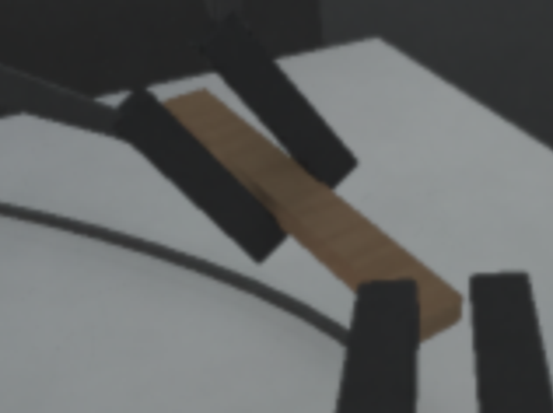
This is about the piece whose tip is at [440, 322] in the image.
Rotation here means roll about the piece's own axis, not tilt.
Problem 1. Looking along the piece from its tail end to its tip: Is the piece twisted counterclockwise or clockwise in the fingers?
counterclockwise
